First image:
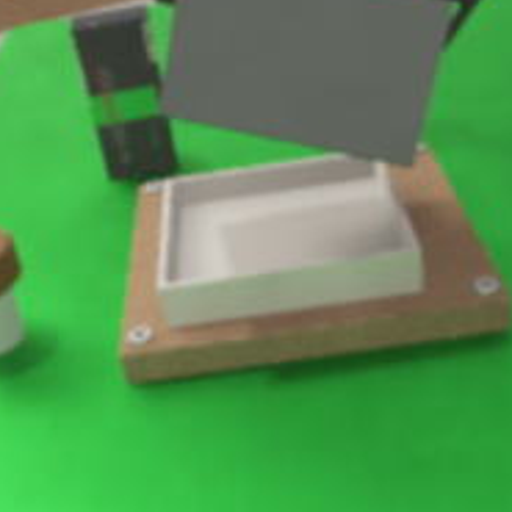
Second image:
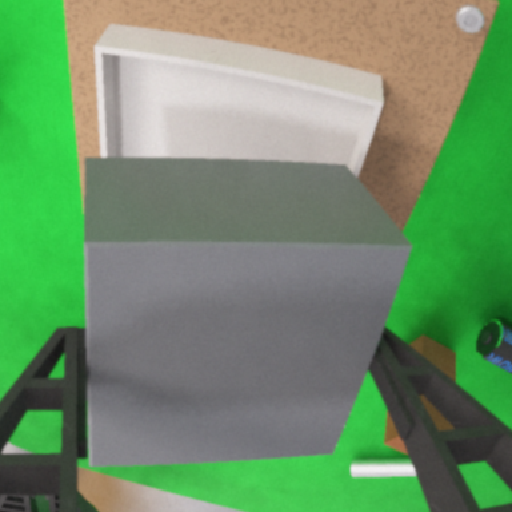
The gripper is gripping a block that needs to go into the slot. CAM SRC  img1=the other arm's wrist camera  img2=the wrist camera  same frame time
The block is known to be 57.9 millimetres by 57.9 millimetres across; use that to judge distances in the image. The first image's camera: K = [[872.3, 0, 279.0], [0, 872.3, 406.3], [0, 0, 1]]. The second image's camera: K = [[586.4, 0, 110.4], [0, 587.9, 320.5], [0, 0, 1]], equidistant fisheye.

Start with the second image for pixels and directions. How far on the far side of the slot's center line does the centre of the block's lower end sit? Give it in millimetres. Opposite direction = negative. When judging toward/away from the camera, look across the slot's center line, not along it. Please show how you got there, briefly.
The second image: leading end at (207,269), slot at (222,177)
The first image: leading end at (277,135), slot at (279,211)
Let g be the gap along the axis, d the offset away from the second image's camera, and s the offset to the right in the second image
s ≈ 2.5 mm
In the second image it looks 22.1 mm out along the axis: 0.67 g + 0.74 d - 0.01 s = 22.1
In the first image it looks 18.5 mm out along the axis: 0.9 g - 0.43 d - 0.03 s = 18.5
Solving: g = 24.4 mm, d = 7.8 mm
=> 7.8
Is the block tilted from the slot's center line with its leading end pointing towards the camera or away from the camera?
Away
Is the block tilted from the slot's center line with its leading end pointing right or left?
Left
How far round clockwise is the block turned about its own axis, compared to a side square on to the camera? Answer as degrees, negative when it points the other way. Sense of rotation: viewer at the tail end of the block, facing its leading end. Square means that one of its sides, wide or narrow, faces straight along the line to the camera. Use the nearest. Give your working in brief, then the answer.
Across its leading end, its midline runs from (88,270) to (318,269)
Square to the camera, that would run from (96,302) to (319,236)
So it's rolled about 20° clockwise
=> 20
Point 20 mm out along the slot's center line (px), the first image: (269,141)
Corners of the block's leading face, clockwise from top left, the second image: (87,158), (341,165), (295,354), (90,359)
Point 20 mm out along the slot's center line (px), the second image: (207,232)
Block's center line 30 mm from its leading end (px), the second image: (232,354)
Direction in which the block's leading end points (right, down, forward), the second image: [-0.04, -0.63, 0.77]
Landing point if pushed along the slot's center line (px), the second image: (226,200)
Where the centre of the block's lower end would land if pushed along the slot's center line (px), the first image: (288,223)
